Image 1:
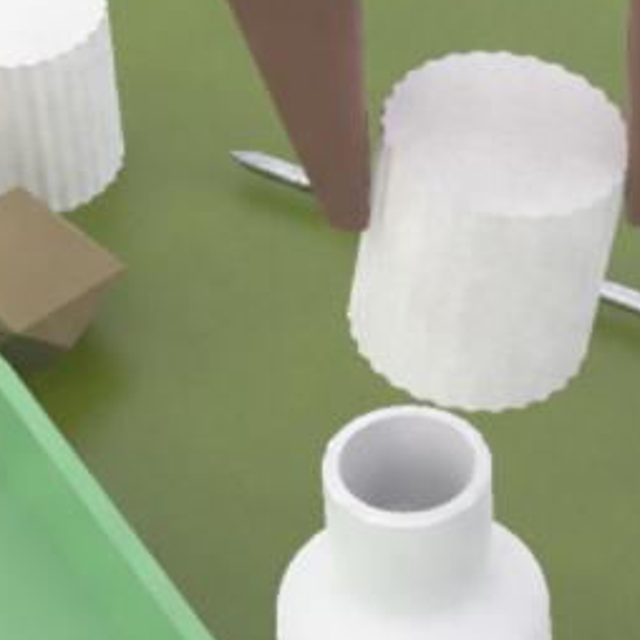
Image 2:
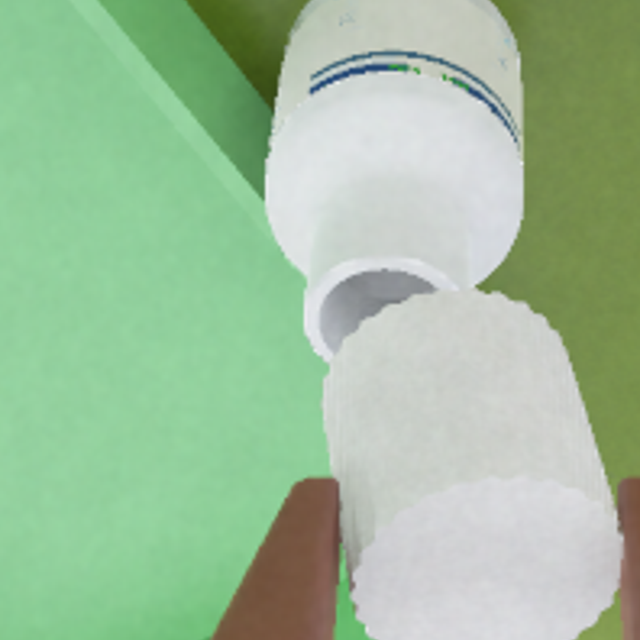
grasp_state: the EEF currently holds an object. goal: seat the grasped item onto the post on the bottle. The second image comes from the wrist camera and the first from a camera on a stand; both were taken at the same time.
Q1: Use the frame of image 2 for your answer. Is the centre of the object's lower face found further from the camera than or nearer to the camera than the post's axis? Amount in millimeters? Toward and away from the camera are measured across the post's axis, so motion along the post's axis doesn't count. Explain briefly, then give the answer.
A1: Image 2: leading end at (446, 389), post at (386, 323)
Image 1: leading end at (467, 326), post at (406, 463)
Let g be the gap along the axis, d the offset away from image 2's camera, and s the offset to the right in image 2
s ≈ 5.9 mm
In image 2 it looks 5.5 mm out along the axis: 0.63 g + 0.78 d - 0.02 s = 5.5
In image 1 it looks 12.7 mm out along the axis: 0.7 g - 0.71 d - 0.07 s = 12.7
Solving: g = 14.3 mm, d = -4.4 mm
So: 4.4 mm nearer

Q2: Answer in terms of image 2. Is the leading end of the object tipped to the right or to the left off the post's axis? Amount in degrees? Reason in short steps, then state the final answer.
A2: Leading end at (446, 389)
20 mm back along its center line: (482, 544)
If it were straight, that would be at (442, 547)
The difference has a component of 39.5 px to the right
At about 12.07 px/mm, that's 39.5 / 12.07 = 3.3 mm
Its rear end leans asin(3.3 / 20) = 9° that way, so its leading end points to the left
So: 9° left

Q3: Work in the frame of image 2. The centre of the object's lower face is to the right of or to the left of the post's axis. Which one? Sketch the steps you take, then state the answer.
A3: Leading end at (446, 389), post at (386, 323)
Gap along the axis ≈ 14.3 mm
Pushed straight on, it lands at (448, 292)
Its miss has a component of 60.9 px to the right
Scale that way ≈ 10.26 px/mm
Offset = 60.9 / 10.26 = 5.9 mm
So: Right
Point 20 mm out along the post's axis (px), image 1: (400, 312)
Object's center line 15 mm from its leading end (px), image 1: (492, 207)
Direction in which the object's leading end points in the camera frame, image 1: [-0.11, 0.67, 0.74]
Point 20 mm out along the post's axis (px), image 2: (377, 463)
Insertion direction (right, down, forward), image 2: [0.00, -0.70, 0.72]
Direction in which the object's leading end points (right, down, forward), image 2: [-0.16, -0.68, 0.71]
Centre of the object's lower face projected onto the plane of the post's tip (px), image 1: (470, 433)

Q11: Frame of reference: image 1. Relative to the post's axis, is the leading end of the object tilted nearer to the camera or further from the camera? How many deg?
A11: 0°

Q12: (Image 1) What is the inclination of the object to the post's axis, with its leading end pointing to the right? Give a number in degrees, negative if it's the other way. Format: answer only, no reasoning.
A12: -9
